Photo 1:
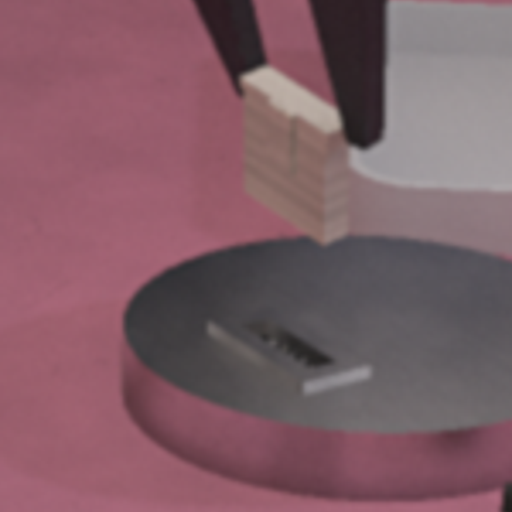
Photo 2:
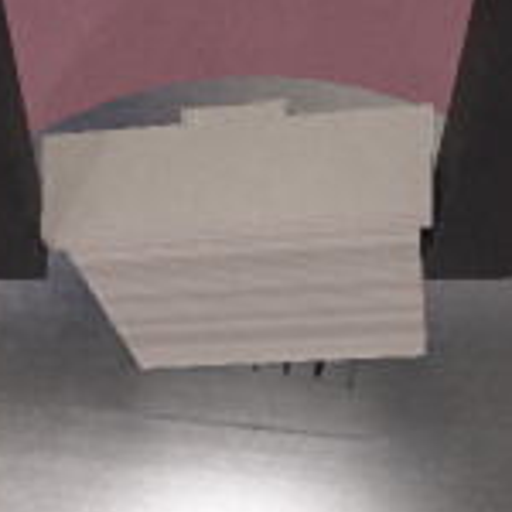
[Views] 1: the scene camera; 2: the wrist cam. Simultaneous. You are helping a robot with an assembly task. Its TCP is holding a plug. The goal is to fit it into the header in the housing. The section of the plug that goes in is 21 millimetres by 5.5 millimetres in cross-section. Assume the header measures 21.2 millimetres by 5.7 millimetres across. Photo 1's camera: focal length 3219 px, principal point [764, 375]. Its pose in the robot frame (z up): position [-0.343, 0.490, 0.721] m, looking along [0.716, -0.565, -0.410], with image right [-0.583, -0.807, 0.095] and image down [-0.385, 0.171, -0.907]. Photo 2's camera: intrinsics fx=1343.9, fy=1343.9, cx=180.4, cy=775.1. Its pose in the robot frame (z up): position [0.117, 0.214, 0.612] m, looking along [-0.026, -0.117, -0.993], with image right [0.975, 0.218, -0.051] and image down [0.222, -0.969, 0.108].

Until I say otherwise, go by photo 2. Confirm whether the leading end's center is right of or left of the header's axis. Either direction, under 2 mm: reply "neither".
right
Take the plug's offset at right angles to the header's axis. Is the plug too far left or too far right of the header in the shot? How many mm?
Right, 3.3 mm
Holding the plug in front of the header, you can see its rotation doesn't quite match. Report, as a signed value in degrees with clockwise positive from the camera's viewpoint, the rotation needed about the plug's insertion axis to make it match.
+6.0 degrees
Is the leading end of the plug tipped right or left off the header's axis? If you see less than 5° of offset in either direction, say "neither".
right
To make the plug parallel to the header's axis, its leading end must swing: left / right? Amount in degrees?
left, 8.4°
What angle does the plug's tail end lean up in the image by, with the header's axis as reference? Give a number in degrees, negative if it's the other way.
9.0
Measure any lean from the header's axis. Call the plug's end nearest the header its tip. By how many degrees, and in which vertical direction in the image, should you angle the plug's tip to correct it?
9.0° up
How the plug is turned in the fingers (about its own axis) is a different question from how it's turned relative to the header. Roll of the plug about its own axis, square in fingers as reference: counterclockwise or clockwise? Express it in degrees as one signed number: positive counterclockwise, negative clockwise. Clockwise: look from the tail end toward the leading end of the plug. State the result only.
-0.7
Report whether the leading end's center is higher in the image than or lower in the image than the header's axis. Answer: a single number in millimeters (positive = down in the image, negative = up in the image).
3.3
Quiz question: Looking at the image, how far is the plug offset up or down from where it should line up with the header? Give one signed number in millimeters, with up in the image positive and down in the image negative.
-3.3 mm
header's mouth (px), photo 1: [289, 343]
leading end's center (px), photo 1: [295, 213]
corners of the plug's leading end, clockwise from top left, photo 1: [244, 192], [268, 181], [347, 235], [323, 246]
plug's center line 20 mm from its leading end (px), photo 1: [297, 116]
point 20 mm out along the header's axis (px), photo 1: [293, 237]
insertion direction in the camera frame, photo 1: [-0.10, 0.91, 0.41]
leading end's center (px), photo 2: [282, 326]
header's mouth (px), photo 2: [239, 344]
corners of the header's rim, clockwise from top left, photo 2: [126, 300], [360, 324], [352, 389], [119, 365]
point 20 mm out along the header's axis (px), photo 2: [237, 289]
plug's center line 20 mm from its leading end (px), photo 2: [240, 199]
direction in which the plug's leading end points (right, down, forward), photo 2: [0.20, 0.05, 0.98]
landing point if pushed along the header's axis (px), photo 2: [276, 382]
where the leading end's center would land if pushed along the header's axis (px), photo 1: [291, 332]
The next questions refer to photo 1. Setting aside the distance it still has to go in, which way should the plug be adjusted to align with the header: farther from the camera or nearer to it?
Nearer
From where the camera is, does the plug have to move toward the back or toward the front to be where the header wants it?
front
